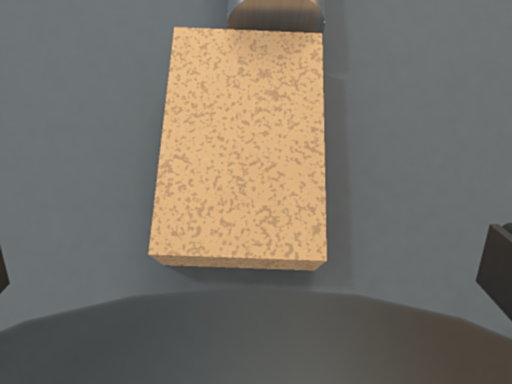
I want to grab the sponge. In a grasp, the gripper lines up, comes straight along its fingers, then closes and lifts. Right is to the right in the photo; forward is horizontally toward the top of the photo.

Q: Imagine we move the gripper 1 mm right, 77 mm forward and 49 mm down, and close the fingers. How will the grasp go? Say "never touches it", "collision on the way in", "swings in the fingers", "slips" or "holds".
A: holds
